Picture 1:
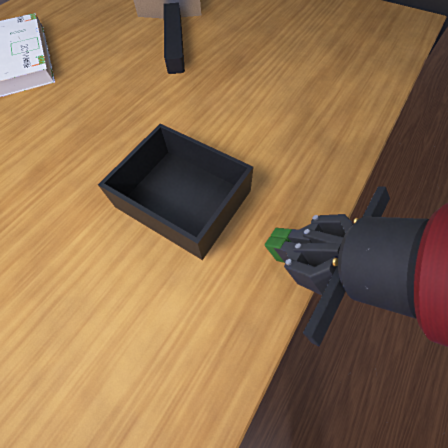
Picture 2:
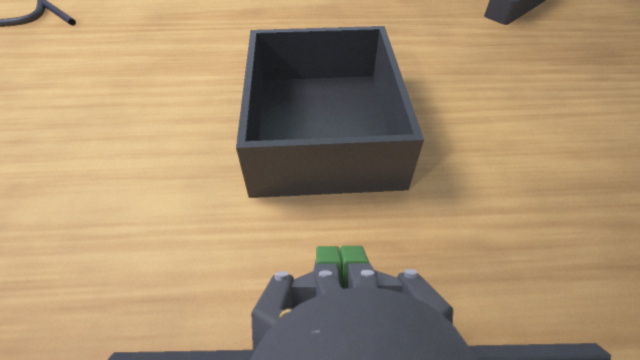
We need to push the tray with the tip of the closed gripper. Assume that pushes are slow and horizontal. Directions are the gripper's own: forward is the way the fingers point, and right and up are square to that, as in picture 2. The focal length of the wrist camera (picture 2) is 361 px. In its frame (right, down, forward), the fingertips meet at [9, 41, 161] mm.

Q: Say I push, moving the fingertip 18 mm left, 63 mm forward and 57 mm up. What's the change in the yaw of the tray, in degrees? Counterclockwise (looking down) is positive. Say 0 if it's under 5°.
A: -8
